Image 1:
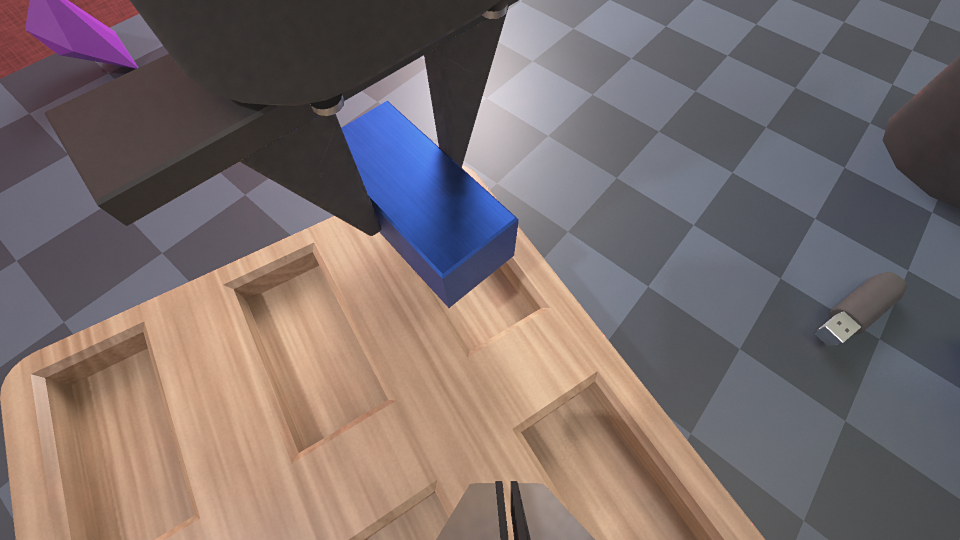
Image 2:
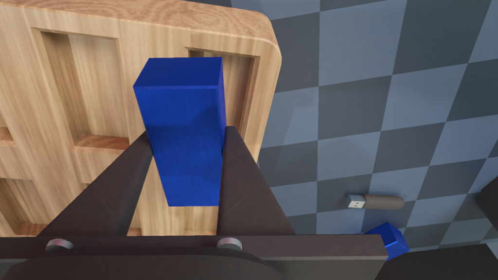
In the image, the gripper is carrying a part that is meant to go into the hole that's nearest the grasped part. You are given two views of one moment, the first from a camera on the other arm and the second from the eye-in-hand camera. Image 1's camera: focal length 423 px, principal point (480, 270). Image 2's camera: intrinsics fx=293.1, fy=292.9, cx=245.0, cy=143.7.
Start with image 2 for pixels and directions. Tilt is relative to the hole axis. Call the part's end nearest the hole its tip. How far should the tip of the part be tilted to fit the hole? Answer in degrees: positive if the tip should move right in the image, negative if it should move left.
-2.5°

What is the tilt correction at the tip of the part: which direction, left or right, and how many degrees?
Left, 2.5°

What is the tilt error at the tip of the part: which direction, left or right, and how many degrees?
Right, 2.5°

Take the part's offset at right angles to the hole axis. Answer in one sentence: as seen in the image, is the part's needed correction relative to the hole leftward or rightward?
Its needed correction is rightward.

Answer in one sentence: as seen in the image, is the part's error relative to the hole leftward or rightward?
Its error is leftward.

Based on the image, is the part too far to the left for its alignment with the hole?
Yes

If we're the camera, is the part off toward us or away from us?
toward us

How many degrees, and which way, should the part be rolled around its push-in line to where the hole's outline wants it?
9.5° clockwise.
